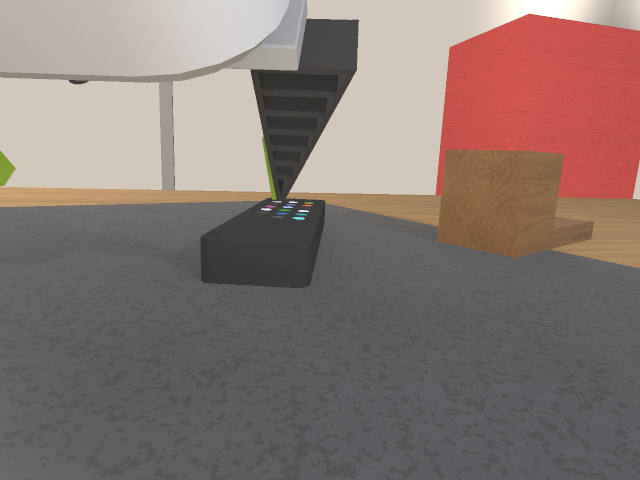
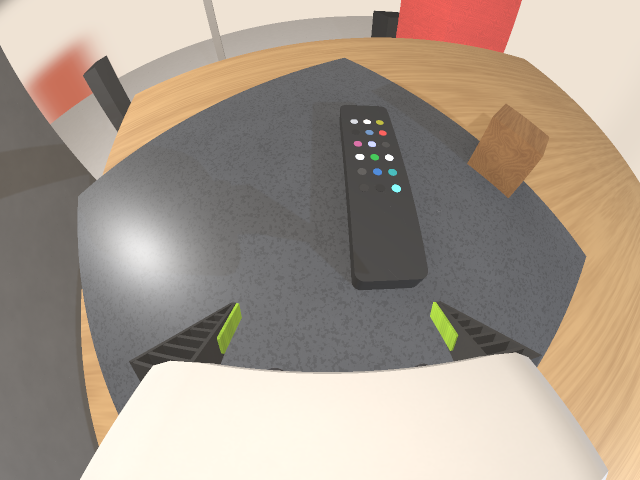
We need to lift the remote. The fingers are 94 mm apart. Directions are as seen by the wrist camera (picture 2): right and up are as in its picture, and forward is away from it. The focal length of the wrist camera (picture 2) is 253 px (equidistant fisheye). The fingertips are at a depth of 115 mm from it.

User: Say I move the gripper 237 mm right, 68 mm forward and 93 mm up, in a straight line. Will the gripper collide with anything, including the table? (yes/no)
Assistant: yes
